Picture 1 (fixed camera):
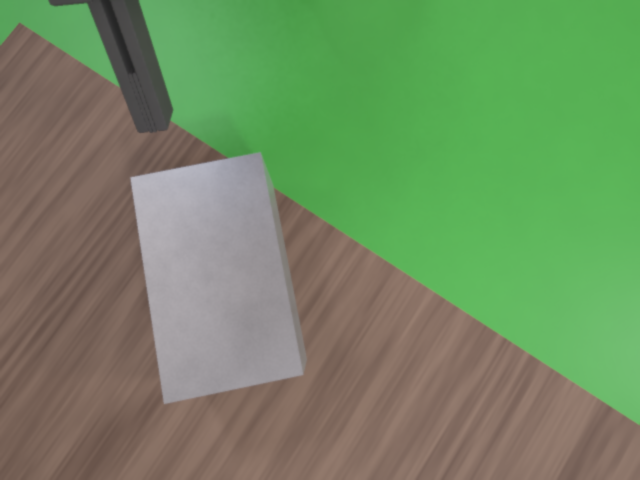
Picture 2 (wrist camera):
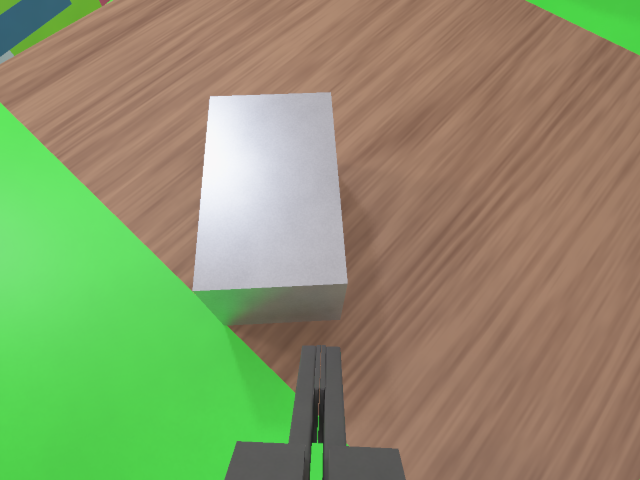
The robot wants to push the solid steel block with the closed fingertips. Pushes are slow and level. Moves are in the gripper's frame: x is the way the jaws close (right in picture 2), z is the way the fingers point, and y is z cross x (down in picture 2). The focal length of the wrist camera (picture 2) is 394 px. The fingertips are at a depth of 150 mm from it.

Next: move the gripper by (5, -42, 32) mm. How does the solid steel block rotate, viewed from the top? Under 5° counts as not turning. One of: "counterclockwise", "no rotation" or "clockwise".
counterclockwise
